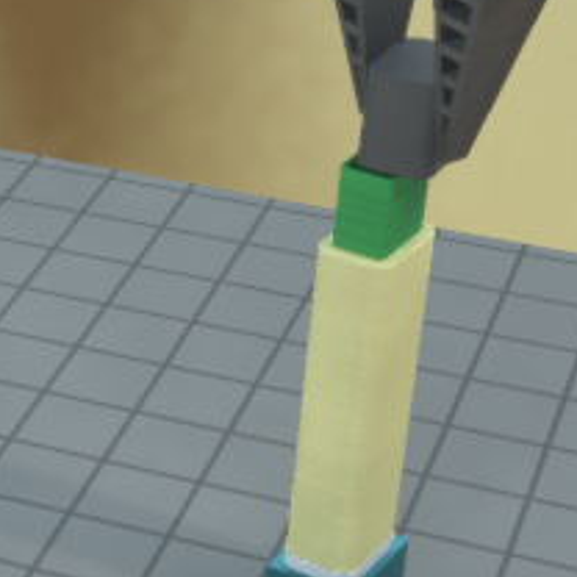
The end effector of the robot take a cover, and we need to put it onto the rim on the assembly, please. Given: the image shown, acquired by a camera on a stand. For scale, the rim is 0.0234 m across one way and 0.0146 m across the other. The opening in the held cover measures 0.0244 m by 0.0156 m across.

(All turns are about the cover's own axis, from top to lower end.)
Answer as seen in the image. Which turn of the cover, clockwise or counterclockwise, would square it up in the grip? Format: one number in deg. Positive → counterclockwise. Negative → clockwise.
-29
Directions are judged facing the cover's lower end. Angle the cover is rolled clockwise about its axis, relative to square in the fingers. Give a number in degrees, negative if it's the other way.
29
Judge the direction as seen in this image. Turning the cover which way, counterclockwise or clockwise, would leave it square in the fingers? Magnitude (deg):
29° clockwise
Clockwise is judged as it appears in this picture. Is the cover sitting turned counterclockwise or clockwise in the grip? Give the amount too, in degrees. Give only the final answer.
29° counterclockwise
